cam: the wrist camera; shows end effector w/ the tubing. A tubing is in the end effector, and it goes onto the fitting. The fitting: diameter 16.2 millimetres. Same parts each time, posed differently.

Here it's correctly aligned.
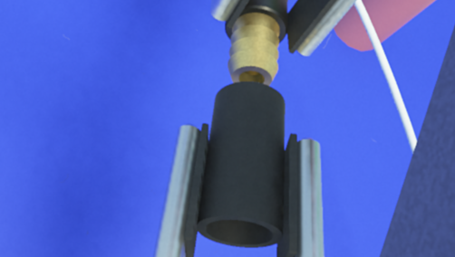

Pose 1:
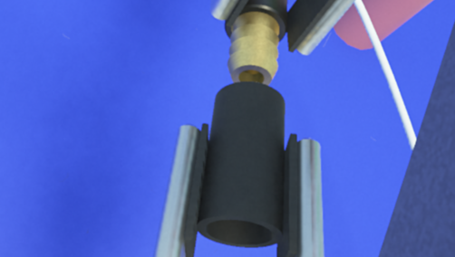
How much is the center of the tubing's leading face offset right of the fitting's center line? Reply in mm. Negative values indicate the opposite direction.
+0.1
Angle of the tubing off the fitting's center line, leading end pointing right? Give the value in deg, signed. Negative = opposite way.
0
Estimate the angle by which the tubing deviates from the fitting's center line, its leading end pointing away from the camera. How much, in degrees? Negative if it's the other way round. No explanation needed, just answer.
0
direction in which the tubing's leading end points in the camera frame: [0.13, -0.78, 0.61]

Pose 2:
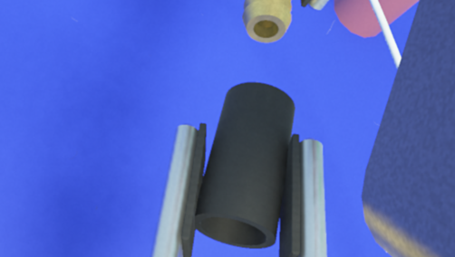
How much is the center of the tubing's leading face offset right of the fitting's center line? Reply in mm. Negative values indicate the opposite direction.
-0.5
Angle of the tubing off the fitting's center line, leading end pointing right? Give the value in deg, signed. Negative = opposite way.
+7
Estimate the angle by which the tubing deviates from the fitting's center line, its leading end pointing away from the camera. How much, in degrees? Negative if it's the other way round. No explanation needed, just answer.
0
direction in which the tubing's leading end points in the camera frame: [0.24, -0.77, 0.59]
